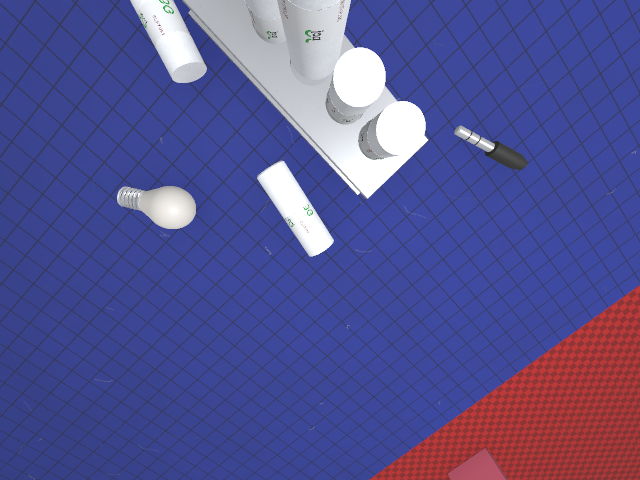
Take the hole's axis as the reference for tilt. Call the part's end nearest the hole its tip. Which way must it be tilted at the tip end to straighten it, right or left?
left
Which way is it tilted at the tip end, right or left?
right
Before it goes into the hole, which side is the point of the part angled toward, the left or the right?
It's angled toward the right.
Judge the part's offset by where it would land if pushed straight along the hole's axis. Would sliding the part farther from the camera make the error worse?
No
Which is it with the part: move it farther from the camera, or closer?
Move it farther from the camera, 6.2 mm.
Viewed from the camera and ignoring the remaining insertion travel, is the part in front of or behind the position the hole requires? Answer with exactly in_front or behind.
in_front
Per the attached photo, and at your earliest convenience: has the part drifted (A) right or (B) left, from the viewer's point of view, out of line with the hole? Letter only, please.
A
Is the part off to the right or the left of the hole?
It's off to the right.
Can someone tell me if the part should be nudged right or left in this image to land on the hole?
It should be nudged left.
